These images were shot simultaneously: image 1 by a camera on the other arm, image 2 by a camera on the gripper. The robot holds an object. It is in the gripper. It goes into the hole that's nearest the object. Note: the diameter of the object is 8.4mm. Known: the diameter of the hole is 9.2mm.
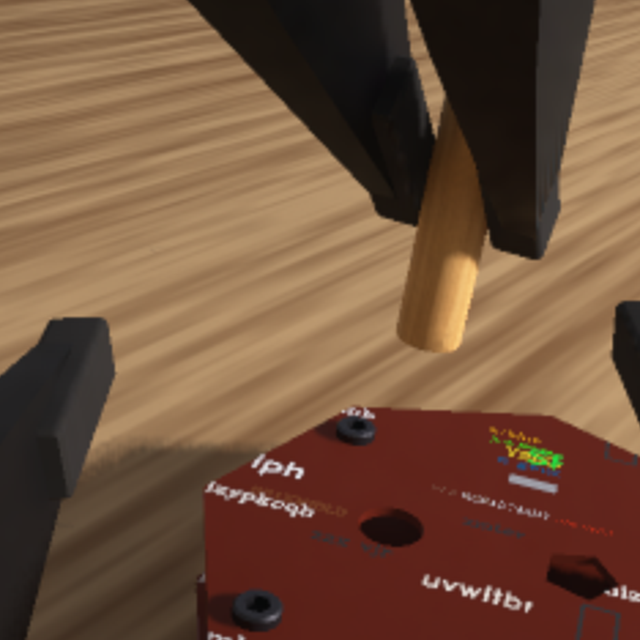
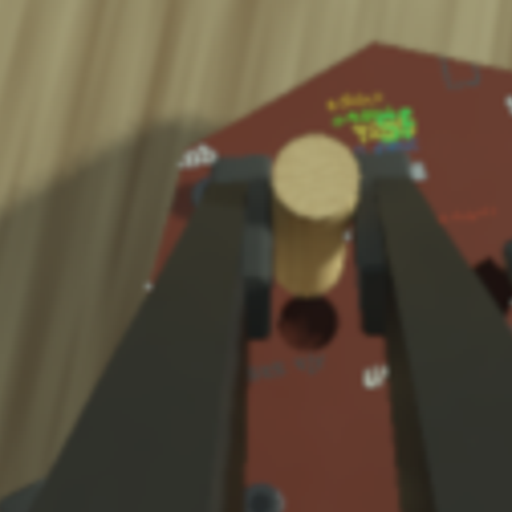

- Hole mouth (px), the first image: (391, 526)
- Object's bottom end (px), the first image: (428, 336)
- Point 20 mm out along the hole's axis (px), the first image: (412, 402)
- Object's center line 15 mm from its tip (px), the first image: (452, 227)
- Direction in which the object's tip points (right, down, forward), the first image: [-0.20, 0.84, 0.50]
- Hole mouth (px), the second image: (307, 321)
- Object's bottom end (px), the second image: (306, 262)
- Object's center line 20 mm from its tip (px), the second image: (312, 213)
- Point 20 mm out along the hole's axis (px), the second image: (305, 287)
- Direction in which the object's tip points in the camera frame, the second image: [-0.08, 0.27, 0.96]
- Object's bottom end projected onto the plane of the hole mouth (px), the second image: (309, 316)
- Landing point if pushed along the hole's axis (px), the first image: (394, 524)

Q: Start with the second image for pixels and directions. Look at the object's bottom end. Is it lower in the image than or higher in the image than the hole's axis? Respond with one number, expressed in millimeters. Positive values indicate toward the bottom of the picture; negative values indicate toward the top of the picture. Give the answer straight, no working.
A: -0.7

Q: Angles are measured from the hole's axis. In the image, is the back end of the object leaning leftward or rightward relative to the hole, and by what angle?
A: Rightward, 3°

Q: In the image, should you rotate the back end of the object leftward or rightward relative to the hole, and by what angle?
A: Leftward, 3°
